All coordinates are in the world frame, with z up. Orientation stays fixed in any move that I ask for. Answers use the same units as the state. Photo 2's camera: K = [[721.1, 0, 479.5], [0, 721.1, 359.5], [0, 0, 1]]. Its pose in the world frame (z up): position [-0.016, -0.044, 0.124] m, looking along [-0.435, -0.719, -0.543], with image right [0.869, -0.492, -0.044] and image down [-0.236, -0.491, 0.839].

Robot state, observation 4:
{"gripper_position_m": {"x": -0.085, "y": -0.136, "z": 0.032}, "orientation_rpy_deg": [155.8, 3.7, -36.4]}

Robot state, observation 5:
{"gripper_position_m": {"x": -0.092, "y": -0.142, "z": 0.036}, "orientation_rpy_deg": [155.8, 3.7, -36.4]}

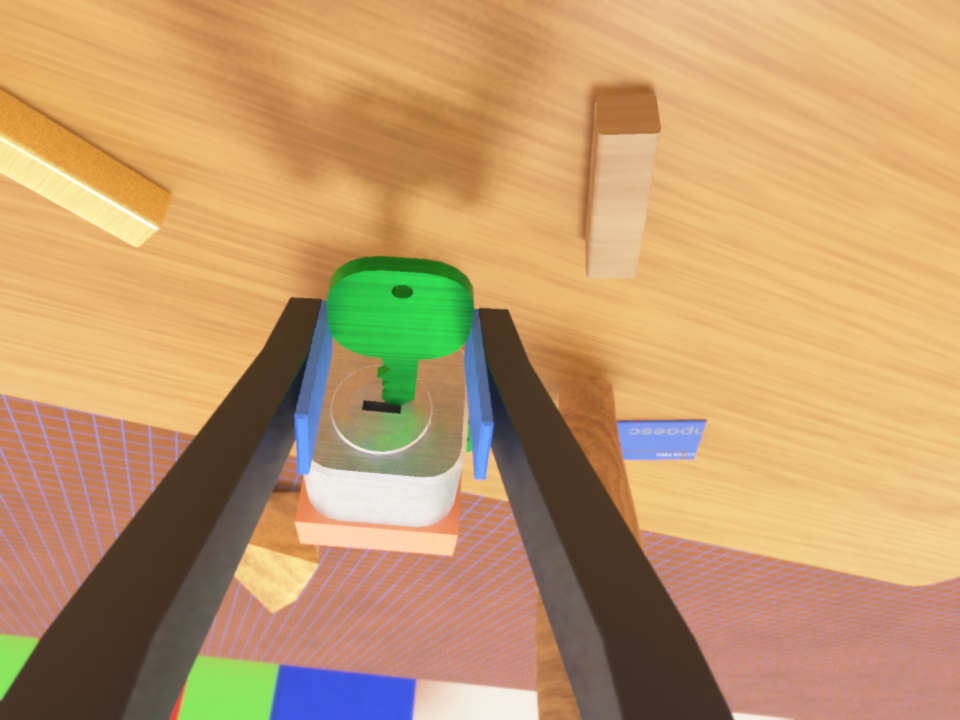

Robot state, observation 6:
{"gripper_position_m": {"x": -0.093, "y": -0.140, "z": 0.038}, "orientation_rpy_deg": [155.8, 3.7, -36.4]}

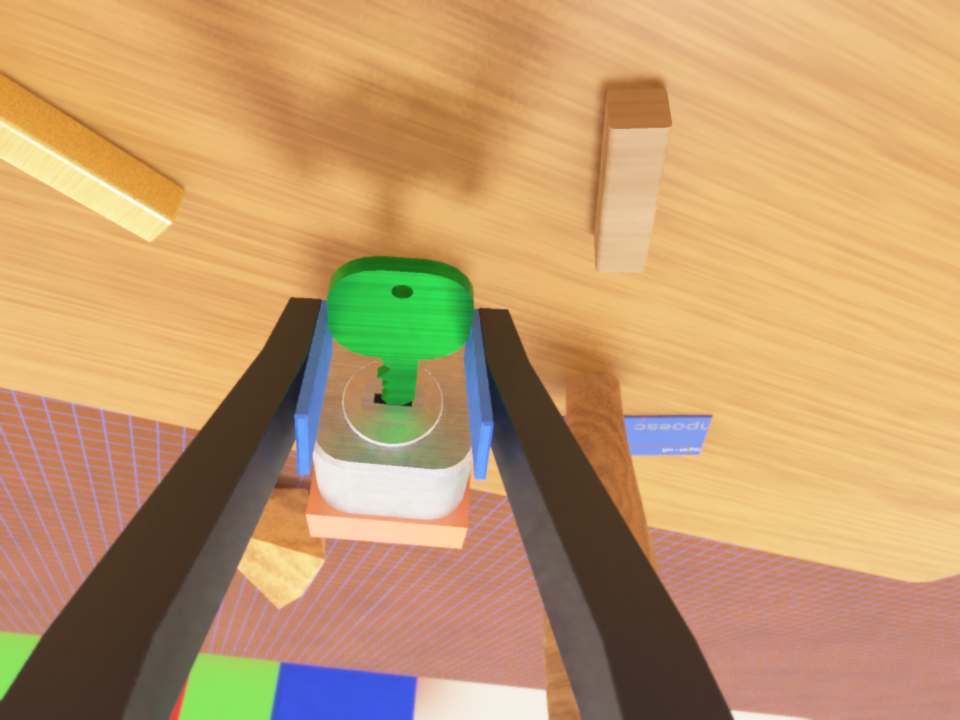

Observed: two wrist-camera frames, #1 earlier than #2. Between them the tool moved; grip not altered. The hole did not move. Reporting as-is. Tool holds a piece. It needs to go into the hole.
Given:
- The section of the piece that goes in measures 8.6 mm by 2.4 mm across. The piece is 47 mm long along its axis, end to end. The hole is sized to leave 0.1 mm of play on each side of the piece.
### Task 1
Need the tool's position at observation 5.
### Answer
{"x": -0.092, "y": -0.142, "z": 0.036}

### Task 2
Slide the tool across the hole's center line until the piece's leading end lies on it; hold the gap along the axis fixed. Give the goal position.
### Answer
{"x": -0.093, "y": -0.140, "z": 0.038}
